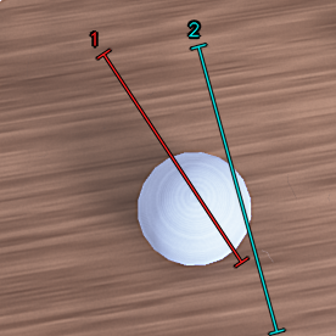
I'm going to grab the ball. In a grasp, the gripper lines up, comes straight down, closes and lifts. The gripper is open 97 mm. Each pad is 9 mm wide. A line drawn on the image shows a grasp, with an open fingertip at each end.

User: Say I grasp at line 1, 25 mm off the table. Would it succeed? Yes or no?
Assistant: Yes
